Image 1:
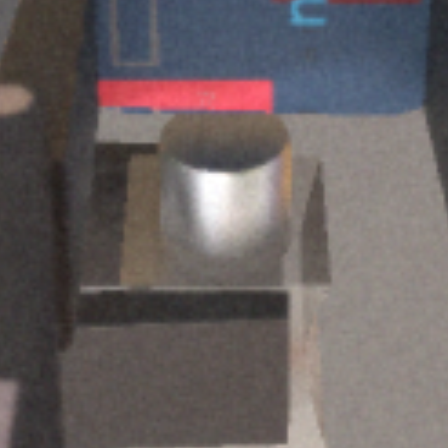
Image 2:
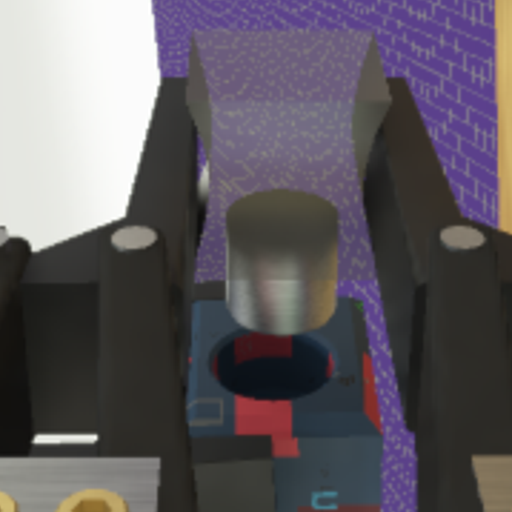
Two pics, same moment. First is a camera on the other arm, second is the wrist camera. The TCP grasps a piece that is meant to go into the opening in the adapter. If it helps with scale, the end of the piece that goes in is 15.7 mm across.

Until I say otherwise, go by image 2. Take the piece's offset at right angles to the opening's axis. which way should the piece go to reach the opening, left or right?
left
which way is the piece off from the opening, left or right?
right
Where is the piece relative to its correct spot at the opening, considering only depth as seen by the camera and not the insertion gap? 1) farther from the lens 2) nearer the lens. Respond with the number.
2
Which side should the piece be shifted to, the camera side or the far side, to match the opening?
The far side, 1.7 mm.
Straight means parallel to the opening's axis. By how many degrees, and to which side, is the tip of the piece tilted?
2° to the left
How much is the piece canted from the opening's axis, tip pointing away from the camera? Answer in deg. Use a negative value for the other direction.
-1
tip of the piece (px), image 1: [224, 135]
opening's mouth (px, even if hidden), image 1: [240, 61]
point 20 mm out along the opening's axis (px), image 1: [239, 207]
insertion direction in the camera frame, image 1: [0.00, -0.88, -0.48]
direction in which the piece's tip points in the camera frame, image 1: [-0.01, -0.86, -0.51]
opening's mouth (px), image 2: [273, 360]
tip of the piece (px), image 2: [281, 306]
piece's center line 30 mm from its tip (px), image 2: [284, 115]
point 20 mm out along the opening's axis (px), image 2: [270, 244]
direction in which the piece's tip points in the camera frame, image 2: [-0.01, 0.89, 0.46]
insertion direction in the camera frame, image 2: [0.02, 0.88, 0.47]
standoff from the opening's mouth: 10.8 mm
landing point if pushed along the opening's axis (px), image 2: [282, 367]
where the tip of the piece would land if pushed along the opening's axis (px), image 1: [225, 55]
